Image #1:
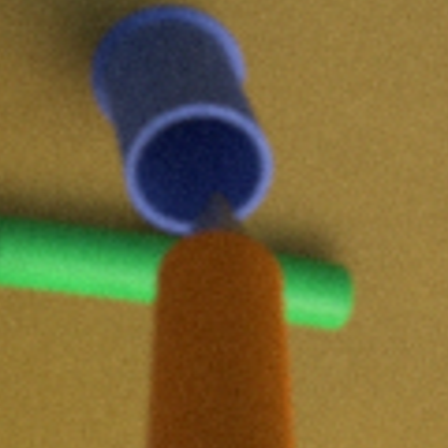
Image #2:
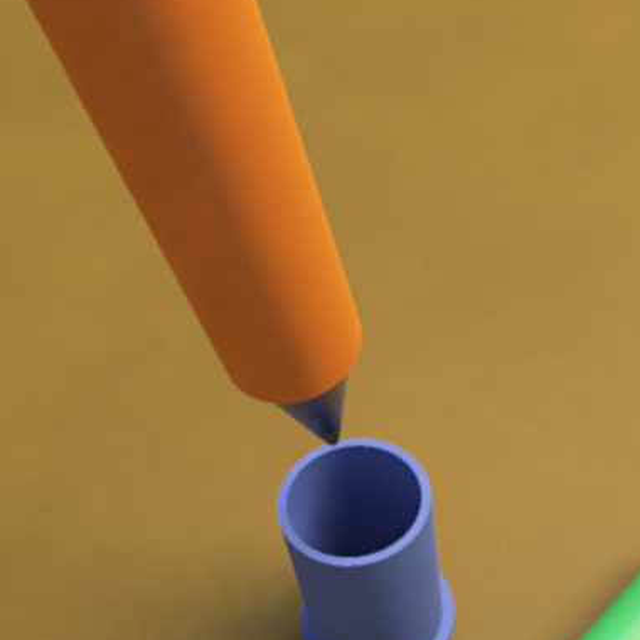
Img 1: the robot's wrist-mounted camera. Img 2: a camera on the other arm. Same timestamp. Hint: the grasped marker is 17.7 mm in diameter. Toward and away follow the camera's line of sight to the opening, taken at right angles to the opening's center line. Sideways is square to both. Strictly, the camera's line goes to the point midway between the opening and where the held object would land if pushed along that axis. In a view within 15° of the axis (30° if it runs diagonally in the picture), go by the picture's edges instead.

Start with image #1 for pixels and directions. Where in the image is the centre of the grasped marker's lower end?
(217, 197)

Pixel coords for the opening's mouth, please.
(199, 171)

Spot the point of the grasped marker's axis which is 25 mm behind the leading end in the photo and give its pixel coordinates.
(219, 287)

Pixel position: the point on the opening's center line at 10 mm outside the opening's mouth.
(209, 202)

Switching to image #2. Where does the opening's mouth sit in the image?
(353, 499)

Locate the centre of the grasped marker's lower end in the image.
(333, 440)

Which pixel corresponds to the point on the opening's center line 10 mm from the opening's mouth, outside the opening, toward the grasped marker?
(345, 460)

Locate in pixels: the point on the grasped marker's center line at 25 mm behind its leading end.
(290, 340)

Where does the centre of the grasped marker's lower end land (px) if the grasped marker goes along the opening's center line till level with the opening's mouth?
(343, 490)

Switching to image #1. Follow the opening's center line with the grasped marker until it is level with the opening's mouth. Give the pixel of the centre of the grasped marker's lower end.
(204, 158)

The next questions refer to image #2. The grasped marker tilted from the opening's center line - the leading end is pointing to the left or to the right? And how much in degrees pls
5.8 degrees right

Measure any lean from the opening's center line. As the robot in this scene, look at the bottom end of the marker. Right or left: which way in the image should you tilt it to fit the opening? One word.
left

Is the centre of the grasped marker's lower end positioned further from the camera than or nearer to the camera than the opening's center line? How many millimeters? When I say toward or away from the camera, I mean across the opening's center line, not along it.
2.1 mm further

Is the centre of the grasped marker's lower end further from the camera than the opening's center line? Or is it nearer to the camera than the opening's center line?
Further

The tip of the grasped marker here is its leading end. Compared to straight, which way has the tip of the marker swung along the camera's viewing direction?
Away from the camera

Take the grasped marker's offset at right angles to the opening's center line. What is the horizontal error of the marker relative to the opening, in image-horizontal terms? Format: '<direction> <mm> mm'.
left 1.2 mm

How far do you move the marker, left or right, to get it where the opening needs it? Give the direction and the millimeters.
1.2 mm right
